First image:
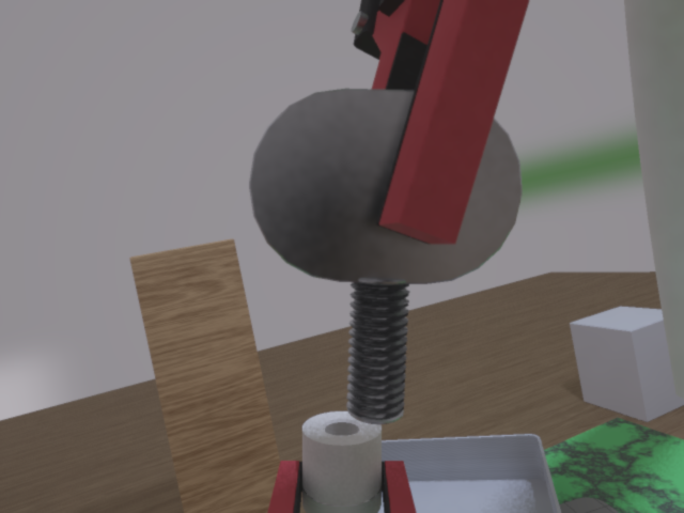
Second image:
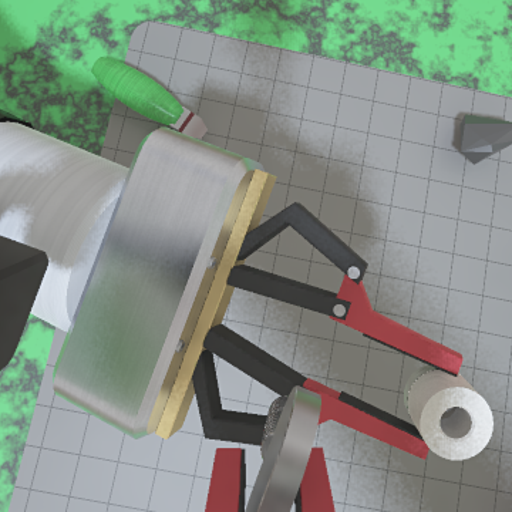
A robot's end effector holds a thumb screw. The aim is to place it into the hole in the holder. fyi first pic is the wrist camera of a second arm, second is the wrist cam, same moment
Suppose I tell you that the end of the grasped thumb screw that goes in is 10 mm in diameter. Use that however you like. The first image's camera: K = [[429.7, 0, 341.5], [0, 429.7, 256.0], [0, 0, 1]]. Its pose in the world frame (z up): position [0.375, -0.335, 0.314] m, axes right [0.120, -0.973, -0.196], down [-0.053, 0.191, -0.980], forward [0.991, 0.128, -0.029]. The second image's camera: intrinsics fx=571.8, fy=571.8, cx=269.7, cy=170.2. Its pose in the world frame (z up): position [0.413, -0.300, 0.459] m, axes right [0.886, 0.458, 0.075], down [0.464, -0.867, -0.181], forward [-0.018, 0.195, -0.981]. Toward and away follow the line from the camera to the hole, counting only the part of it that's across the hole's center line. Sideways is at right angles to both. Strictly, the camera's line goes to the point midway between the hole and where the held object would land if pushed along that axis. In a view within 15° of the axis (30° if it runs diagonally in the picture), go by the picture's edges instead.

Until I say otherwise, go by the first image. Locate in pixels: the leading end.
[375, 411]
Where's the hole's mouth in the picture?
[342, 426]
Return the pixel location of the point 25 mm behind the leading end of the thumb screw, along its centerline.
[380, 265]
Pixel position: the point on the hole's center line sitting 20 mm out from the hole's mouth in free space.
[341, 363]
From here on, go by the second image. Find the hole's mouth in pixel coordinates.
[456, 423]
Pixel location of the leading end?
[285, 412]
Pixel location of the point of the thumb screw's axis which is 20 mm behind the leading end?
[280, 445]
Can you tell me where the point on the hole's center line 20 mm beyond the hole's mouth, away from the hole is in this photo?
[478, 452]
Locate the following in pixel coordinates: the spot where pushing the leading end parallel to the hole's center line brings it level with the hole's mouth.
[282, 375]
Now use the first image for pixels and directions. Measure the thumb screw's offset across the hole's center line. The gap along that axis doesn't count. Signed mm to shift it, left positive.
7.3 mm
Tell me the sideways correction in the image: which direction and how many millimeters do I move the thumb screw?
Left, 7.3 mm
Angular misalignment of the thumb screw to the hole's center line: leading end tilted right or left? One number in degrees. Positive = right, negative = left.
-1.8
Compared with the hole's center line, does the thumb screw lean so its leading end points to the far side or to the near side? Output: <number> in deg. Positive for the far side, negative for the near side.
5.1
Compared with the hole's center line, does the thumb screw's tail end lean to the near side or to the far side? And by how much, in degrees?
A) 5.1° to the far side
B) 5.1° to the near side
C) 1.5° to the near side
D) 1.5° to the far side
B
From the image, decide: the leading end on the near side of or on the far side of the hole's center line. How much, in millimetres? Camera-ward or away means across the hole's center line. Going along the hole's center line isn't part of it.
60.8 mm to the near side
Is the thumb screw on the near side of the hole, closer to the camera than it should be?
Yes
